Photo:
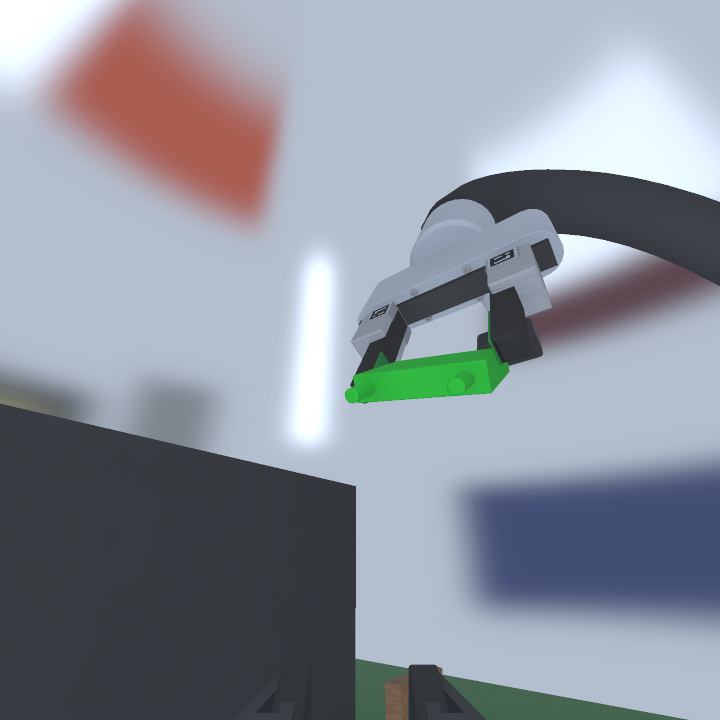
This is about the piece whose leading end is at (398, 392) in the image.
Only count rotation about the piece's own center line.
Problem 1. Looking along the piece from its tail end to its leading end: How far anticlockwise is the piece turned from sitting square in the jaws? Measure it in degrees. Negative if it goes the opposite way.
10
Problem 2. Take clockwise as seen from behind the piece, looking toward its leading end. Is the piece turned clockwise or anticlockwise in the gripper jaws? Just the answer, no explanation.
anticlockwise
